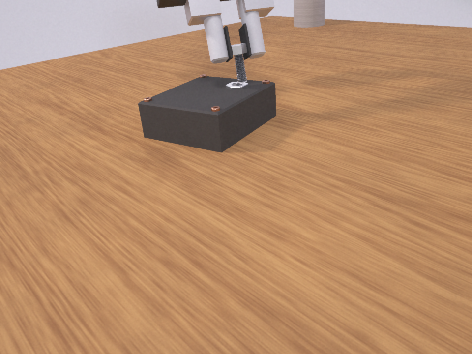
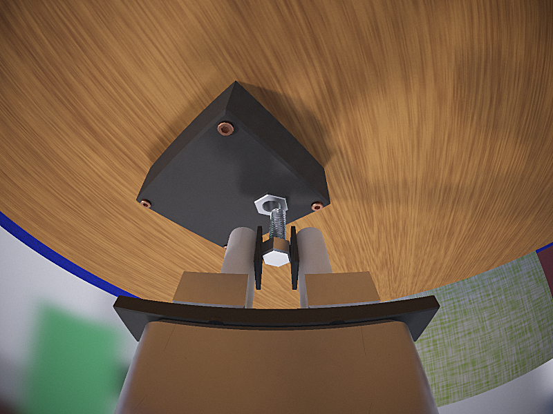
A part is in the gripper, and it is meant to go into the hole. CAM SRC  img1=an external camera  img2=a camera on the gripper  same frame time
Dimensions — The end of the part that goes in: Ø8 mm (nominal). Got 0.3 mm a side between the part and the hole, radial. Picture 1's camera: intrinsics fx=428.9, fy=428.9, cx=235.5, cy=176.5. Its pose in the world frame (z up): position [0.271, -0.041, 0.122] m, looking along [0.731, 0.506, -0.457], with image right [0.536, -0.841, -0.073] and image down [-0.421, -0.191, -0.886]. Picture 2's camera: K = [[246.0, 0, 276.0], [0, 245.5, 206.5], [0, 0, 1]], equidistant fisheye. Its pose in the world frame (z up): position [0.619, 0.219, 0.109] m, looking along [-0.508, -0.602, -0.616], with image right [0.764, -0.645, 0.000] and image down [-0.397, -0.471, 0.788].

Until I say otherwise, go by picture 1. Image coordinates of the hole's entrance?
(237, 84)
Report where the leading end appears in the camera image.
(242, 81)
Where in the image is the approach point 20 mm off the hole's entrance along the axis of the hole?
(235, 58)
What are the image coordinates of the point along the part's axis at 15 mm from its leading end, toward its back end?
(239, 62)
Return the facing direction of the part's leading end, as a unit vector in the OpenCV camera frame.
[0.16, 0.93, 0.33]
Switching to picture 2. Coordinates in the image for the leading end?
(278, 213)
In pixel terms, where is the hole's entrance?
(271, 206)
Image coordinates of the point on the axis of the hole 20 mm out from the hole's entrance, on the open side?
(270, 240)
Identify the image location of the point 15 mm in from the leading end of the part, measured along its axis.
(277, 235)
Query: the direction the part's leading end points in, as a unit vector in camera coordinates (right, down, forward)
[0.04, -0.68, 0.73]
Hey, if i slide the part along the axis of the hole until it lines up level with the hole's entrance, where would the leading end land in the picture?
(278, 210)
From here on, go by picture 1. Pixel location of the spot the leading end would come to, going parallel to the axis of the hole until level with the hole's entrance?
(242, 84)
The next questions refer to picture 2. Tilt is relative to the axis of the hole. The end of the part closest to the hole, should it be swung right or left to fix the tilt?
It should be swung left.
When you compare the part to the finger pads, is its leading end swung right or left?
Right
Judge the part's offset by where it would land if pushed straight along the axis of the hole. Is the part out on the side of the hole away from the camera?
Yes
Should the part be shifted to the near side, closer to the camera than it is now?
Yes
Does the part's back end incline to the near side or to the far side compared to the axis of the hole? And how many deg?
8.7° to the near side
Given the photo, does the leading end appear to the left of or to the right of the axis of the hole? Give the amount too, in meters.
0.0037 m right
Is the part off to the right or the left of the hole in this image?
The right
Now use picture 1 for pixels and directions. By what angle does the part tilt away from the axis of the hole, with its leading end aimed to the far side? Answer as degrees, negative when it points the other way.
-7.7
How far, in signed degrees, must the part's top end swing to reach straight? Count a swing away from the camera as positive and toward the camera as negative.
-7.7°
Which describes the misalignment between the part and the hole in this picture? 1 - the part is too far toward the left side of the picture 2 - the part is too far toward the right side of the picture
2
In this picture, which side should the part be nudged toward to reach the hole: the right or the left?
It should be nudged toward the left.
